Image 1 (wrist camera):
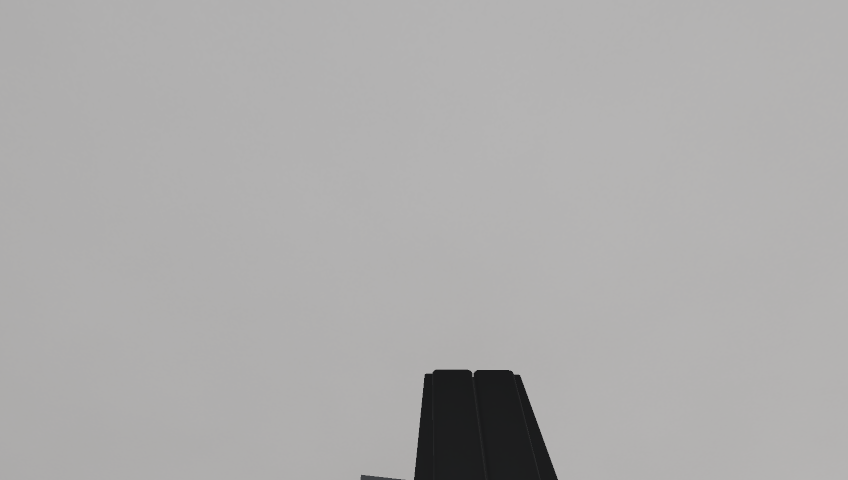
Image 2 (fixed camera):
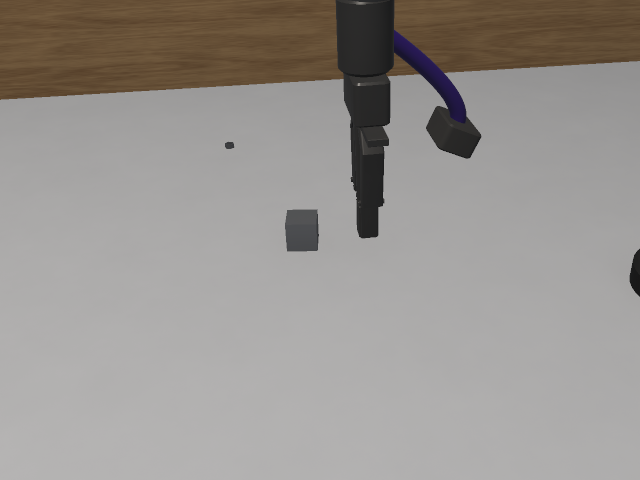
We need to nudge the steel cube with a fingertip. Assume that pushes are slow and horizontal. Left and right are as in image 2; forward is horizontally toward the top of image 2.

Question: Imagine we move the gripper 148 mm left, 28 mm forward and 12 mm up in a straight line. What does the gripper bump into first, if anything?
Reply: The steel cube
